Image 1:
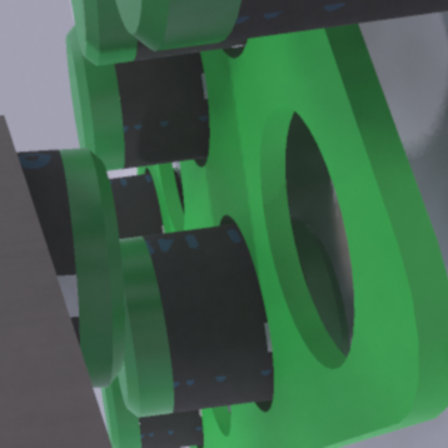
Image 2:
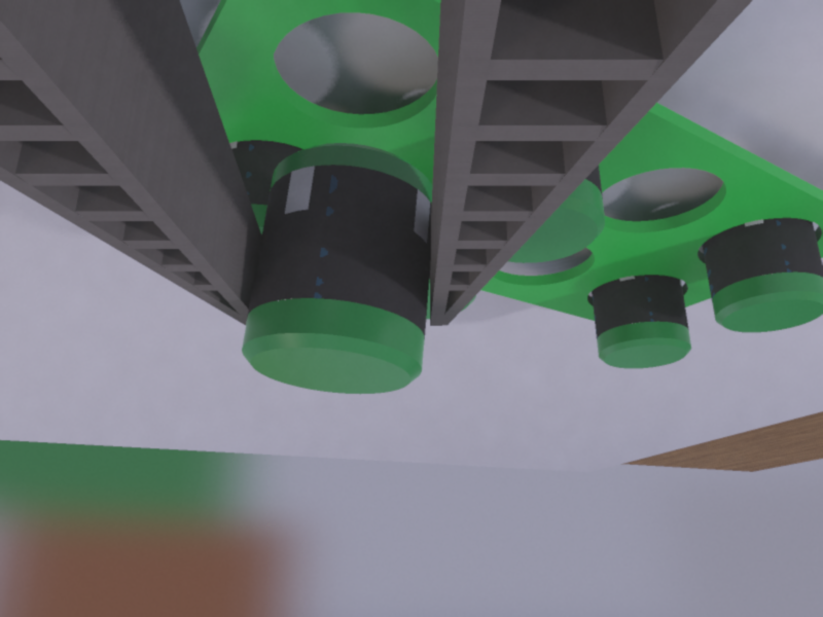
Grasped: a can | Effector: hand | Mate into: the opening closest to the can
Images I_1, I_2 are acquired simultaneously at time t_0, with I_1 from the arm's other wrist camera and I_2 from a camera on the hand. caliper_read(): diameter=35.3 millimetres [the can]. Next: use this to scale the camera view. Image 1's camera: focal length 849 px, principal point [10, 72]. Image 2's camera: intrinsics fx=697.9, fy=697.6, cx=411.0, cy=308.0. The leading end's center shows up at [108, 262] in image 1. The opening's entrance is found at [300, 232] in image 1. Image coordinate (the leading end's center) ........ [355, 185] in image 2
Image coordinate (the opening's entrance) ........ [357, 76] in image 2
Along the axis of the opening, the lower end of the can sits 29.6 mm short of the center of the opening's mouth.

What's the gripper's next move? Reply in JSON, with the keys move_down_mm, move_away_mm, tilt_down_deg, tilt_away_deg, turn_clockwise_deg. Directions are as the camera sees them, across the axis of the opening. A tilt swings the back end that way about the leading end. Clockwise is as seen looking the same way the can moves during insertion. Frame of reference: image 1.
{"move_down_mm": -0.6, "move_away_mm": 0.1, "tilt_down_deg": 4, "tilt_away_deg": 3, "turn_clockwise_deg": 0}
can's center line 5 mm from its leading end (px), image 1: [75, 265]
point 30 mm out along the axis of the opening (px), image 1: [104, 259]
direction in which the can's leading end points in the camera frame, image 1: [1.00, -0.06, 0.02]
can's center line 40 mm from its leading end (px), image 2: [332, 360]
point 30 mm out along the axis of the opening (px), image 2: [353, 187]
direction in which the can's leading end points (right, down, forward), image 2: [0.08, -0.93, 0.36]
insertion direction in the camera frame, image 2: [0.00, -0.93, 0.37]
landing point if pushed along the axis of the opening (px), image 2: [359, 75]
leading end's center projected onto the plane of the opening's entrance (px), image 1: [301, 236]

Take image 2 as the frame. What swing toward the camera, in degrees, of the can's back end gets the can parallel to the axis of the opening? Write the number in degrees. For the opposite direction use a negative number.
1
